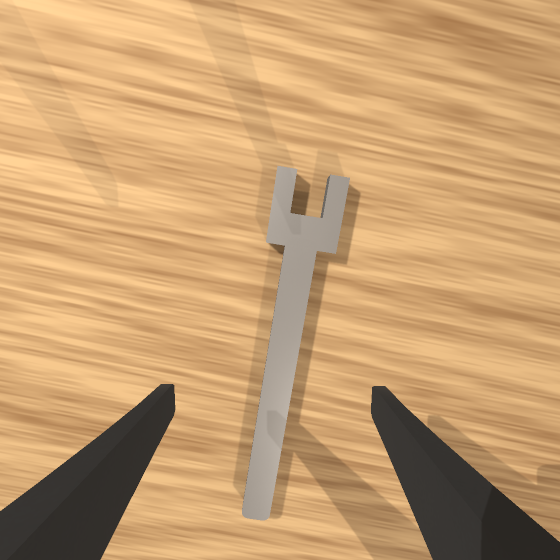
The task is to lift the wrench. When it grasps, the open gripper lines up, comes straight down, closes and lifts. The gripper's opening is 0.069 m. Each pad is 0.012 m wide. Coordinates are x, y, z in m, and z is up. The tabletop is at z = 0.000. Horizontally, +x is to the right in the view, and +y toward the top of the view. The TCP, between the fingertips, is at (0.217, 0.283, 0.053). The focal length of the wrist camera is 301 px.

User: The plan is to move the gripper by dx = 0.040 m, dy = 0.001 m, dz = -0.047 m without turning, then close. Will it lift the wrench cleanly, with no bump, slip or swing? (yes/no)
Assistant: no

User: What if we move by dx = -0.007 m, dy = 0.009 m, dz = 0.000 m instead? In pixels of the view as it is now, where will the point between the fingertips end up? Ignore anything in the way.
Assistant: (251, 375)

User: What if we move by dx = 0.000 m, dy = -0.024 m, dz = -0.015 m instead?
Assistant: (273, 431)

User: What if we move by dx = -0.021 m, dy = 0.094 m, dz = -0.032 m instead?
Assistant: (222, 142)

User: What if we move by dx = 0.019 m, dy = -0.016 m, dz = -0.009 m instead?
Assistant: (323, 423)

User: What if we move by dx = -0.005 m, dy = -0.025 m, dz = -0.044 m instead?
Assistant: (265, 397)

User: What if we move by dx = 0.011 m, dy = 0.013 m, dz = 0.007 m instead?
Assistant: (306, 372)

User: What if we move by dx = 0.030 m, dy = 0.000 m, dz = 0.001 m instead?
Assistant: (359, 400)

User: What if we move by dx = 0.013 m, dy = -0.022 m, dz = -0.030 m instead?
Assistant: (302, 409)
